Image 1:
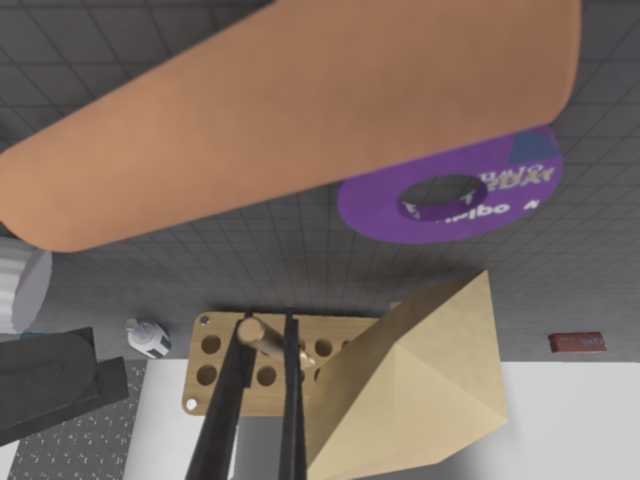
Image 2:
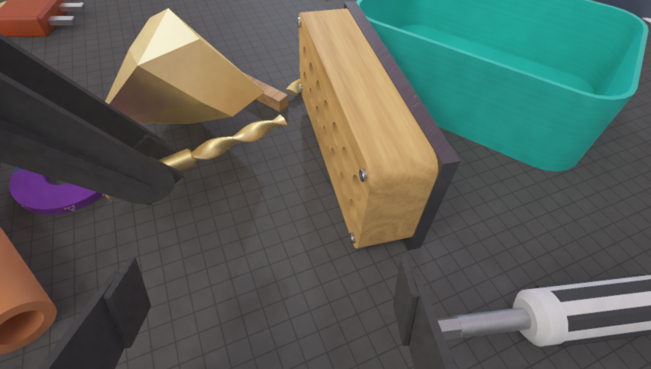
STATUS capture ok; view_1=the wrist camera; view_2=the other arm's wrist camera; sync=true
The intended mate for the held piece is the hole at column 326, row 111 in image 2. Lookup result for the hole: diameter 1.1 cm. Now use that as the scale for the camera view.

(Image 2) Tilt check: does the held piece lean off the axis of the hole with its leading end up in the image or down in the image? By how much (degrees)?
up, 13°
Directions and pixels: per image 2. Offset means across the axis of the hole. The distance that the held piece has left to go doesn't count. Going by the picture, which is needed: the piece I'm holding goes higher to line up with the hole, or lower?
higher
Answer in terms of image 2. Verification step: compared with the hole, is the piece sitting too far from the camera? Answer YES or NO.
YES
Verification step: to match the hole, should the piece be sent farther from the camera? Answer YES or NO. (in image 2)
NO
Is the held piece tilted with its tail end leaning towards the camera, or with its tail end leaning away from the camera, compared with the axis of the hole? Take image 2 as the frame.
towards
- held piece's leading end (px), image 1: (307,363)
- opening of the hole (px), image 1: (295,376)
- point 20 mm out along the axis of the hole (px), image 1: (298,374)
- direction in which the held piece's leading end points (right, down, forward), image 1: [0.17, 0.44, 0.88]
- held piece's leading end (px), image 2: (283,120)
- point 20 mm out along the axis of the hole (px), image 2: (285,117)
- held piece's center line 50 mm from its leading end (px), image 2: (182,160)
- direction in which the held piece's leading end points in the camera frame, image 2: [0.84, -0.41, 0.34]
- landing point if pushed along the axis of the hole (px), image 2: (324,114)
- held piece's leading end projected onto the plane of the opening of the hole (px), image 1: (303,366)
